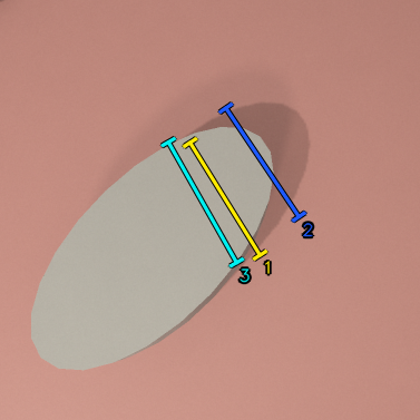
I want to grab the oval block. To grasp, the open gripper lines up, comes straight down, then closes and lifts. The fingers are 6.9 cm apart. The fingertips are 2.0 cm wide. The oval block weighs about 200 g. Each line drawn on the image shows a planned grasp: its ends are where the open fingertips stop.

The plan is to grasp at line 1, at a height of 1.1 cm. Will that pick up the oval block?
Yes
